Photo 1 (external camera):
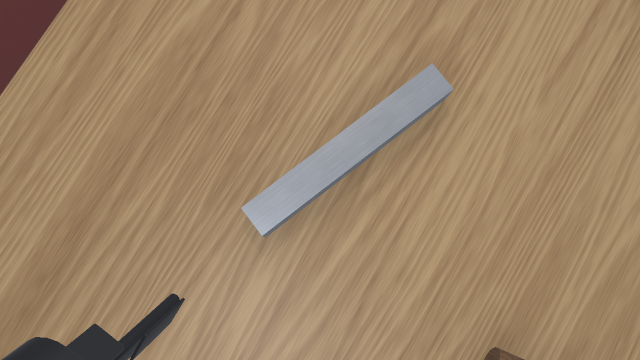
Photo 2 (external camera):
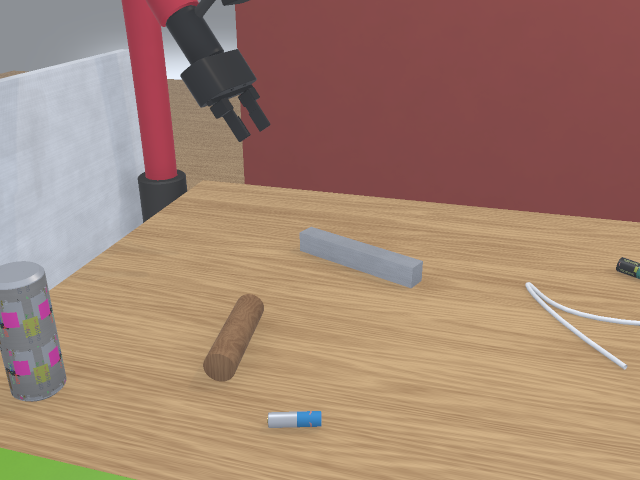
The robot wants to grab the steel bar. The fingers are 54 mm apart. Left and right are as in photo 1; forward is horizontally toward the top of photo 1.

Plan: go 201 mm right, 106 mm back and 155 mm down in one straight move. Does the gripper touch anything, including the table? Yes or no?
No
